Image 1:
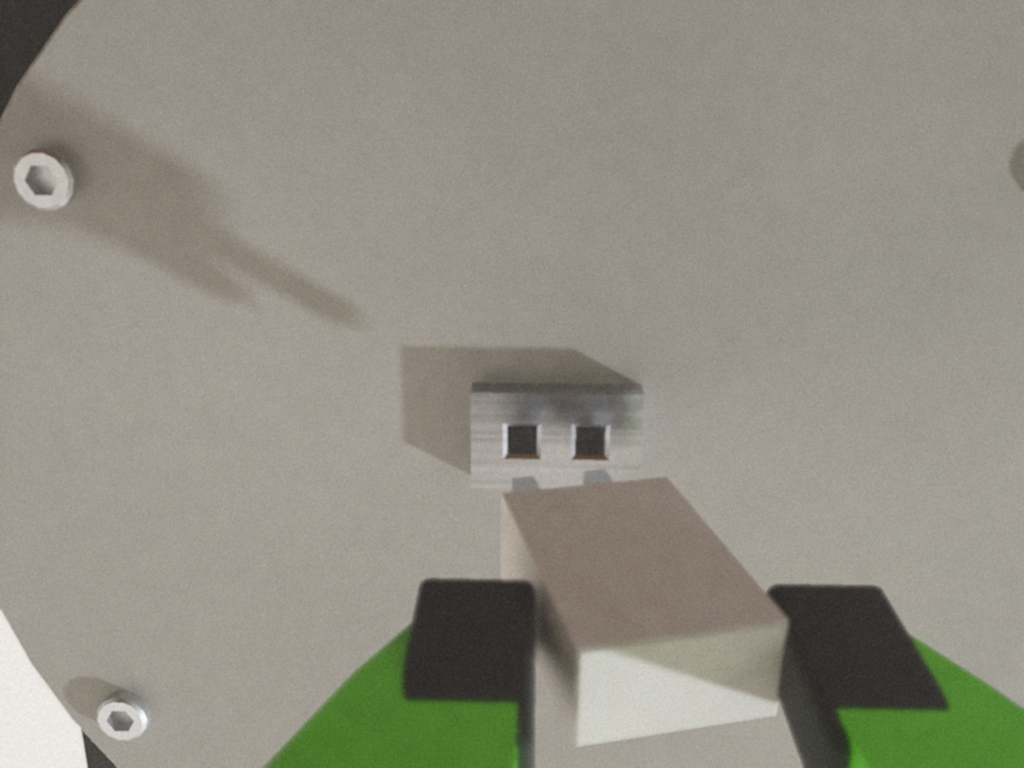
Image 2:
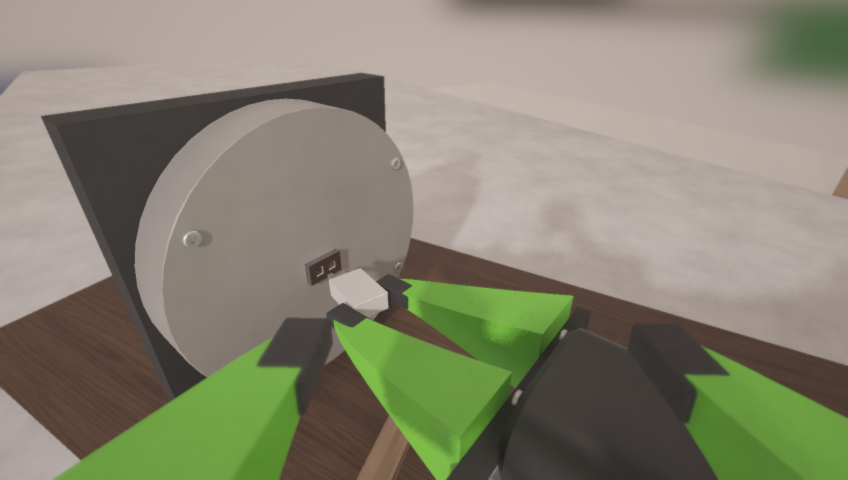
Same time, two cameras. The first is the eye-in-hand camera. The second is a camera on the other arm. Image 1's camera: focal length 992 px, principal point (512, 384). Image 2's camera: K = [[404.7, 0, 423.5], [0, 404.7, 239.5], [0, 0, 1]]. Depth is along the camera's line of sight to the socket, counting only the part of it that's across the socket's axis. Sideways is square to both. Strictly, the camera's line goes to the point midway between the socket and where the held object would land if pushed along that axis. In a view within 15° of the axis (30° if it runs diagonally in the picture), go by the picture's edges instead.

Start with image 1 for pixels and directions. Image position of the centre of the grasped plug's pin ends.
(558, 483)

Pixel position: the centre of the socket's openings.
(556, 442)

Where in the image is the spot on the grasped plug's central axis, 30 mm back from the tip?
(657, 646)

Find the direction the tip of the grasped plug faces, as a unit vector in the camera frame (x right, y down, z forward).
[-0.23, -0.35, 0.91]

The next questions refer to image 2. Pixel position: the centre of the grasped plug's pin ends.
(337, 273)

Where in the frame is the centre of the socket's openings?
(326, 268)

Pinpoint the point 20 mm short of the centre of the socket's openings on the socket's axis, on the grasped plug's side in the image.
(352, 282)

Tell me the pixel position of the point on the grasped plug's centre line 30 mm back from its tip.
(366, 301)

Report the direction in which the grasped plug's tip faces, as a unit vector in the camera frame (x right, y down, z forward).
[-0.59, -0.38, 0.71]

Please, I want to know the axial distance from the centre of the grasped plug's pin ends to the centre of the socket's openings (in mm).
9.2 mm

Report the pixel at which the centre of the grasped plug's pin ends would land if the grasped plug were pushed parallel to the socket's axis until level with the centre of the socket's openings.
(325, 266)

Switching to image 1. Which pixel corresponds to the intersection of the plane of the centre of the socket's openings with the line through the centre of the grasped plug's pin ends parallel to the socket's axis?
(556, 450)

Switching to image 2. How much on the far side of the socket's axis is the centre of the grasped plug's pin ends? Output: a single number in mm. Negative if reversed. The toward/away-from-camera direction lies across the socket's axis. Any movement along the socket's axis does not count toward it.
-0.9

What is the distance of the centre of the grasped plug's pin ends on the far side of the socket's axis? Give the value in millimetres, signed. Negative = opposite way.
-0.9

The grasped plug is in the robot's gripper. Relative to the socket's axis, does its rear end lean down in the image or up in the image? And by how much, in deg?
Down, 9°

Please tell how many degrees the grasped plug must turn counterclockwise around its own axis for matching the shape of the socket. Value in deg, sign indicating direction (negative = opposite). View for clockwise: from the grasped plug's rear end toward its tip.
0

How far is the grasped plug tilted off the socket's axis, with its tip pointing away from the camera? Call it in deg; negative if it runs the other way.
11
